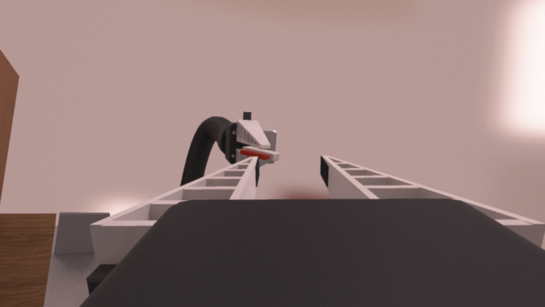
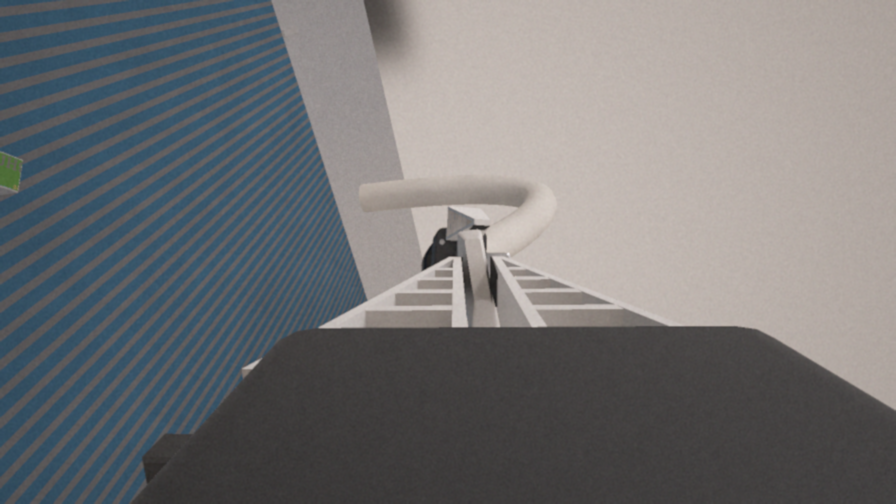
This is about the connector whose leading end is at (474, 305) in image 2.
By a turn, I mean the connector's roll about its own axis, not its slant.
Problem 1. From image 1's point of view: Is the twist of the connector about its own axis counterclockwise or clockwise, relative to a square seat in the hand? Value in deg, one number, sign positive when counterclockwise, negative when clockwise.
-7

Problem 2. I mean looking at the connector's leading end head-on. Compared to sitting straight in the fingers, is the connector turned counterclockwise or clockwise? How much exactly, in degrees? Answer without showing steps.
7 degrees clockwise

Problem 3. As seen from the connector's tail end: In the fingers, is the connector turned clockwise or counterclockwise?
counterclockwise

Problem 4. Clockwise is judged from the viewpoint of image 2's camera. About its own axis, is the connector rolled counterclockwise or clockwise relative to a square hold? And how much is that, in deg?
7 degrees counterclockwise
